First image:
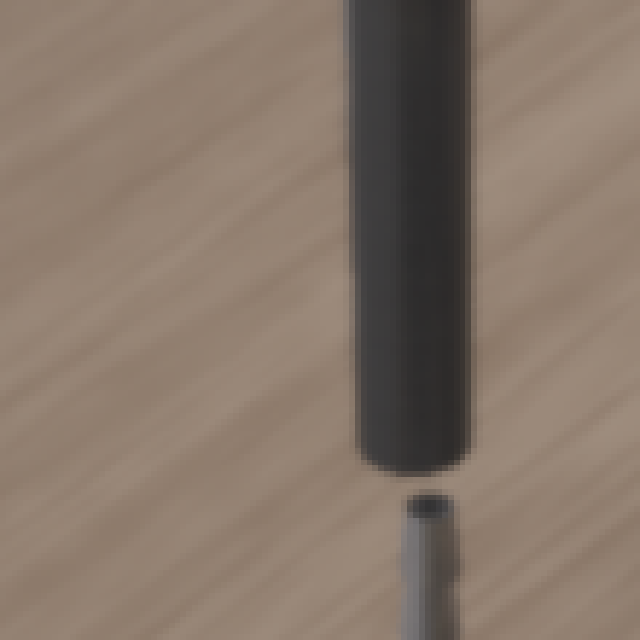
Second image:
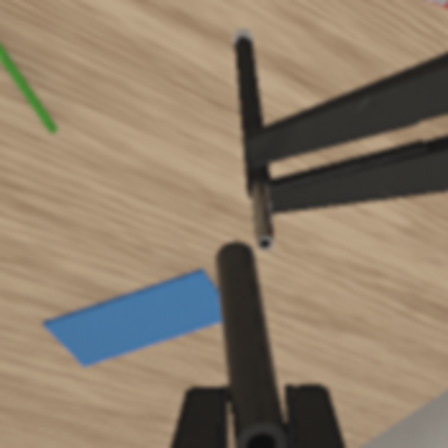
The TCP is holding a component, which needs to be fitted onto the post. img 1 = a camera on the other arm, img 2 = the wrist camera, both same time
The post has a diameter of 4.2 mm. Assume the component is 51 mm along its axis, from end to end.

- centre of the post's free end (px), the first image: [430, 506]
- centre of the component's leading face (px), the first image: [414, 443]
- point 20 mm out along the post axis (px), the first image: [430, 232]
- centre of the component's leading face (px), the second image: [235, 258]
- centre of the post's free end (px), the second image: [265, 243]
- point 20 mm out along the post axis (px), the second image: [272, 305]
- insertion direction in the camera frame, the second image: [-0.07, -0.34, 0.94]
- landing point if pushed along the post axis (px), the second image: [235, 257]
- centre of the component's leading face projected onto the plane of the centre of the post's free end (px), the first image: [414, 447]
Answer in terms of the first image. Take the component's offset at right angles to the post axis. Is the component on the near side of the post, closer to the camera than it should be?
No
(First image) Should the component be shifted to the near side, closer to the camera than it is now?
Yes
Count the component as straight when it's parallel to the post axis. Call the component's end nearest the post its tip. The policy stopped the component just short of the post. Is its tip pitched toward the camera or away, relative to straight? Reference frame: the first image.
Its tip is pitched away from the camera.
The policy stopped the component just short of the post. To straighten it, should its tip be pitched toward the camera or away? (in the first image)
Its tip should be pitched toward the camera.
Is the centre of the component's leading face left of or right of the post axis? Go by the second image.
left
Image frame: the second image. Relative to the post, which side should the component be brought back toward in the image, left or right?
Right
